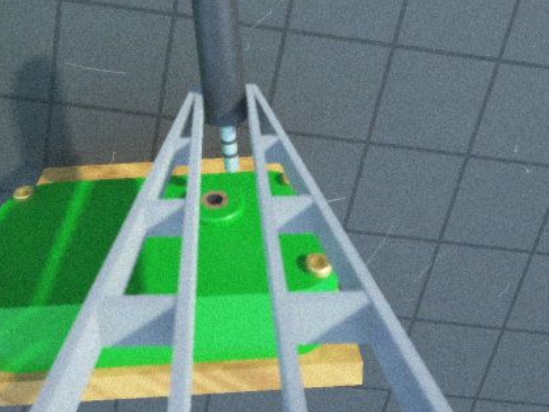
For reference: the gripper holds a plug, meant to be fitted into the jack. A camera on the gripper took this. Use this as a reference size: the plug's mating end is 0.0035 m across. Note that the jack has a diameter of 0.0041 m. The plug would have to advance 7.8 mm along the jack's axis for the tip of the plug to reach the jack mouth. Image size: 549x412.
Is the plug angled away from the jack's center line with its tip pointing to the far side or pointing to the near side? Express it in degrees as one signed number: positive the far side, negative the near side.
-1.0
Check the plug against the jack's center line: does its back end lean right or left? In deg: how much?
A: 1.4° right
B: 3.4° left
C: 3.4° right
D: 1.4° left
B
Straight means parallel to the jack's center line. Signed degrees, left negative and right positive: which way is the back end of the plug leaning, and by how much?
-3.4°
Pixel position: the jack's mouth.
(214, 199)
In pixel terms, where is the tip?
(232, 170)
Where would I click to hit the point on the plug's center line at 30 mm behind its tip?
(219, 51)
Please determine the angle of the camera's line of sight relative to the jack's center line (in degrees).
52.7°
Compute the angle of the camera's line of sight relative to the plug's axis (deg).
56.5°
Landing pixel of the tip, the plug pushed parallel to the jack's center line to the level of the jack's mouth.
(233, 198)
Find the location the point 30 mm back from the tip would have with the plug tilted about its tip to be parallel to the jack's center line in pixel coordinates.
(227, 52)
